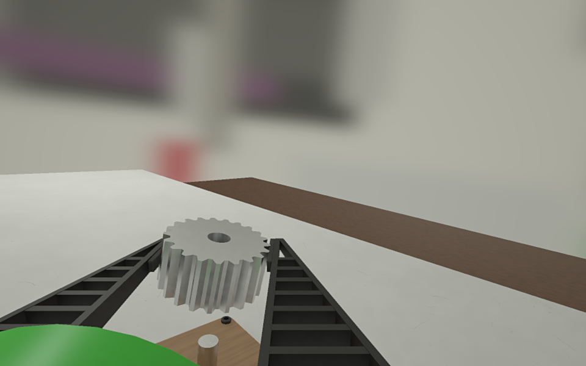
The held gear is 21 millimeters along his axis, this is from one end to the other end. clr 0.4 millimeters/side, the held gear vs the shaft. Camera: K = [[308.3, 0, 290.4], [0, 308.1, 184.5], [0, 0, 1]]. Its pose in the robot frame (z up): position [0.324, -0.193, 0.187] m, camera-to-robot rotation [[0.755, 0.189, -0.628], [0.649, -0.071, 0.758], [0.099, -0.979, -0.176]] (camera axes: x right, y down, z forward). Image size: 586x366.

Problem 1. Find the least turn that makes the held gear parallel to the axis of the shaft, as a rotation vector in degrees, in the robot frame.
[3, -7, 0]
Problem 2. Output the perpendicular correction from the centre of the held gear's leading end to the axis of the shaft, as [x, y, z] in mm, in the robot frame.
[-0.3, 0.6, 0.0]
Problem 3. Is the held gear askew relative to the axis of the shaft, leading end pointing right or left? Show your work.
Leading end at (211, 280)
20 mm back along its center line: (218, 240)
If it were straight, that would be at (213, 238)
The difference has a component of 5.1 px right
At about 2.36 px/mm, that's 5.1 / 2.36 = 2.2 mm
Its tail end leans asin(2.2 / 20) = 6° that way, so its leading end points left
So: Left
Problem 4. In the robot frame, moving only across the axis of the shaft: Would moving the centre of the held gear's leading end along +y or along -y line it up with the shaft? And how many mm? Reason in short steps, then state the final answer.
Move right ≈ 0.3 mm, along [0.60, 0.80, 0.00]
Move farther from the camera ≈ 0.6 mm, along [-0.80, 0.60, 0.00]
y: 0.3 × 0.8 + 0.6 × 0.6 = 0.6 mm
So: +y, 0.6 mm
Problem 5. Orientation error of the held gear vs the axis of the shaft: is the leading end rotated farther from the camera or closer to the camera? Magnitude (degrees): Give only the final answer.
Farther, 4 degrees
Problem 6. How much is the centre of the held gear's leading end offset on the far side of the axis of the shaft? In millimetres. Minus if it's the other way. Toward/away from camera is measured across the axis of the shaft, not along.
-0.6
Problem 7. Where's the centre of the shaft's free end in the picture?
(208, 340)
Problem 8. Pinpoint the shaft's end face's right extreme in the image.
(218, 340)
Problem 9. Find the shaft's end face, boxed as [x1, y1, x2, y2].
[198, 334, 218, 347]
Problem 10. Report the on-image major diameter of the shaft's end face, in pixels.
20 px
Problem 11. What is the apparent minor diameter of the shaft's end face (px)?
13 px
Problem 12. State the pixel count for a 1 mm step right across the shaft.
2.2
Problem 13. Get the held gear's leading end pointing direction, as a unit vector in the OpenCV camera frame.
[-0.22, 0.95, 0.22]
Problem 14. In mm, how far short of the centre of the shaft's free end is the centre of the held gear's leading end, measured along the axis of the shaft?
30.8 mm
